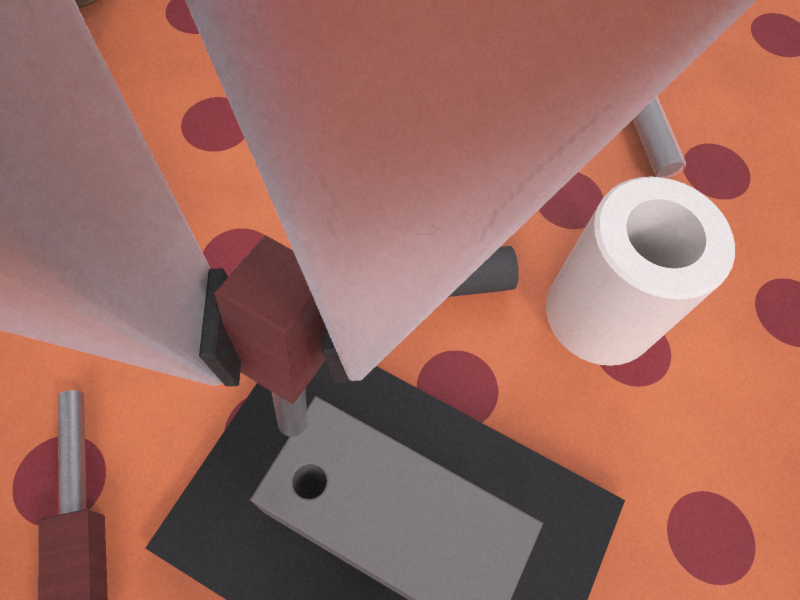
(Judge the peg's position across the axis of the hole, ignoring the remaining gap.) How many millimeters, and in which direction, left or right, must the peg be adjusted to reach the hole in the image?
4 mm, right
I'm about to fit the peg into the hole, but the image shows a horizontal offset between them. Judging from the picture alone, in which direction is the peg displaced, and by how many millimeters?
Left, 4 mm.
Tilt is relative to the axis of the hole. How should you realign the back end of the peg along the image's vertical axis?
Tilt it down
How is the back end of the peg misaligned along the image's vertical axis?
Tilted up
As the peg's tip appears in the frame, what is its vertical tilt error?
Tip tilted down
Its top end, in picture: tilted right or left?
right
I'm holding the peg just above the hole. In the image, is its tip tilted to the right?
No
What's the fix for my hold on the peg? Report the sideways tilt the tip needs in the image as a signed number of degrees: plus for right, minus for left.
3.0°
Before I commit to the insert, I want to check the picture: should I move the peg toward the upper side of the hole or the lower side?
Move it toward the lower side in the picture.
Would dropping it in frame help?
Yes
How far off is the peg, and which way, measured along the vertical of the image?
11 mm toward the top
